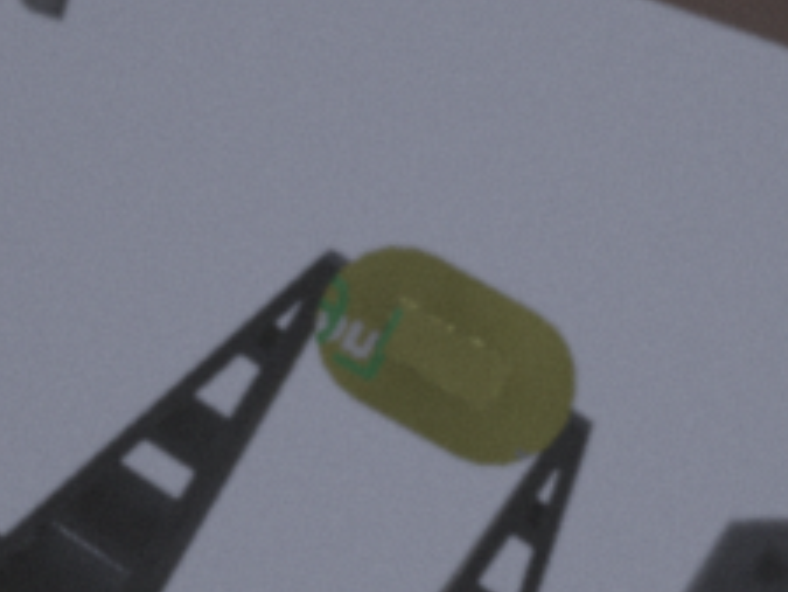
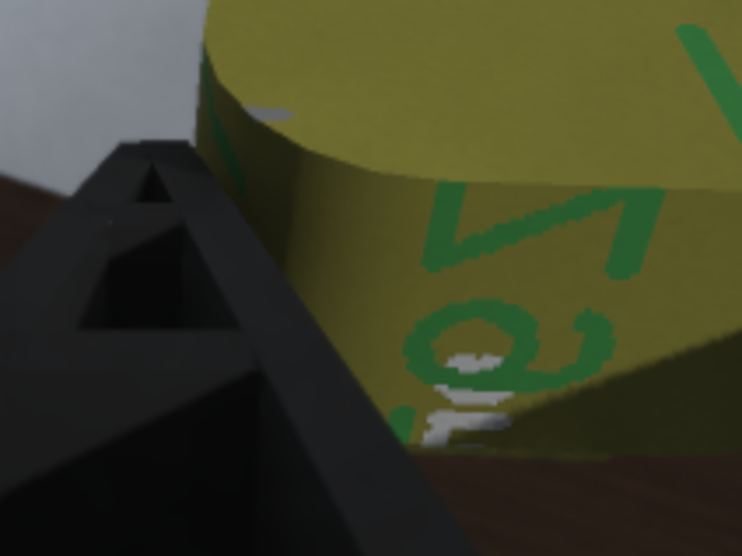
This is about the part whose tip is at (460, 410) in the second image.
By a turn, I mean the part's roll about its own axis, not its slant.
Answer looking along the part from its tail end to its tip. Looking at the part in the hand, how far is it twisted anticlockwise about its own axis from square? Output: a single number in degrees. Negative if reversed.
-4
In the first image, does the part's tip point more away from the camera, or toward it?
Toward
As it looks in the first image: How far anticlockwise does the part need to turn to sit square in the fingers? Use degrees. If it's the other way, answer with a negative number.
-4
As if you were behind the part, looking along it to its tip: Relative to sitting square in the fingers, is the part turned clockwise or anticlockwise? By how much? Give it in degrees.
4 deg clockwise
